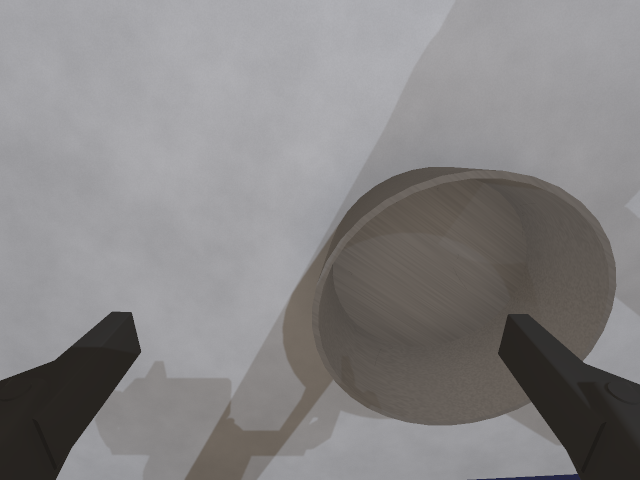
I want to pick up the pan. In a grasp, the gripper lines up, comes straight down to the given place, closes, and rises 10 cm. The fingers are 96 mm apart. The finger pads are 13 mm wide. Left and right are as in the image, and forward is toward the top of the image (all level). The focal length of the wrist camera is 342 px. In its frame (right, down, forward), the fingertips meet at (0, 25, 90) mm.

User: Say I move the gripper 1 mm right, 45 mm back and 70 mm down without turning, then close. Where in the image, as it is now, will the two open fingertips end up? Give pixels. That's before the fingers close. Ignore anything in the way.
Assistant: (226, 318) and (417, 319)

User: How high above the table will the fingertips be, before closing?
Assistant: 73 mm

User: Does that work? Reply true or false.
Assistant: false

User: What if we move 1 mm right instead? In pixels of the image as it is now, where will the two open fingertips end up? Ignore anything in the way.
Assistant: (141, 332) and (507, 334)

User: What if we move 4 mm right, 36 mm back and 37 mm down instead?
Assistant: (210, 349) and (448, 351)
